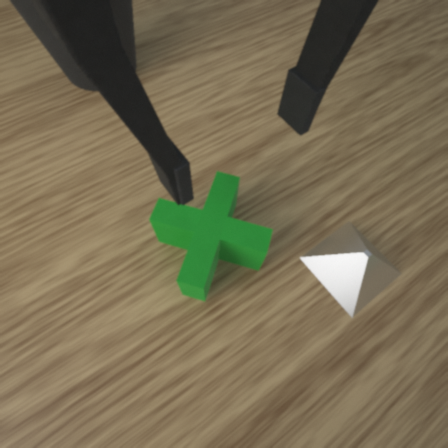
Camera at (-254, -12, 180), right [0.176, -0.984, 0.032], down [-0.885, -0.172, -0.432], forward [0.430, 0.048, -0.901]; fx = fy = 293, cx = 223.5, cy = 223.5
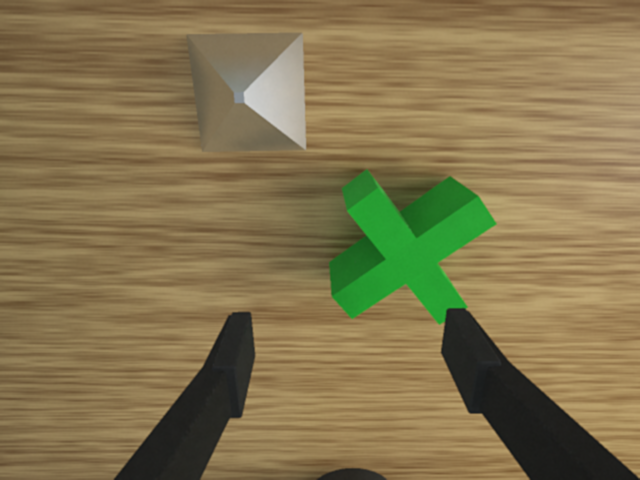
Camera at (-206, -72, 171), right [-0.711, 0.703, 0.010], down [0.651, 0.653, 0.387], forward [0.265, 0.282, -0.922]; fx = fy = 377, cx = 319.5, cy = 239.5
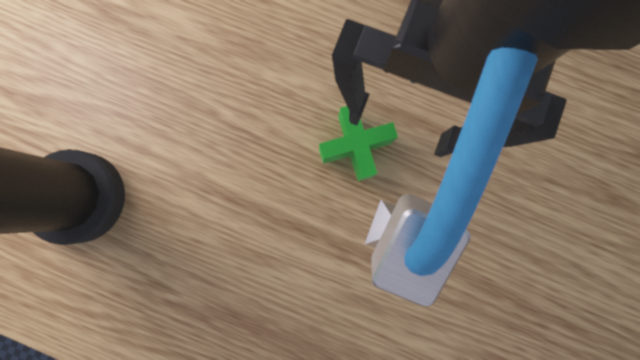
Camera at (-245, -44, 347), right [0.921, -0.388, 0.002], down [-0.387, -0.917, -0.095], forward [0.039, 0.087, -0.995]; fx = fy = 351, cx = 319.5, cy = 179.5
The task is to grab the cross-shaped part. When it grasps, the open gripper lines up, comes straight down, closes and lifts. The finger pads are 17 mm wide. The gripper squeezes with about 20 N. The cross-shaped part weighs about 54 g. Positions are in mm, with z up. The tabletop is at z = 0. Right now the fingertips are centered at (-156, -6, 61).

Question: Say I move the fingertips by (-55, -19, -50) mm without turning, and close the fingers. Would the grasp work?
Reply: No
